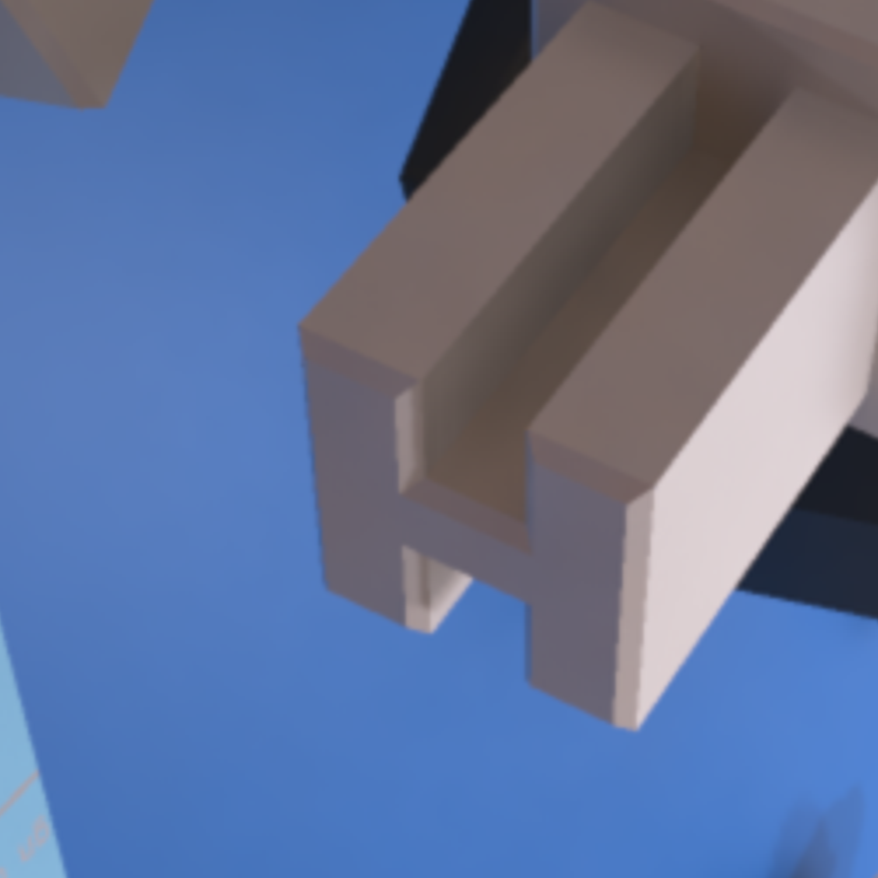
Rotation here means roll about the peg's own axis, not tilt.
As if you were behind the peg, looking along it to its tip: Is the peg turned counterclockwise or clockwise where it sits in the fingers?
counterclockwise
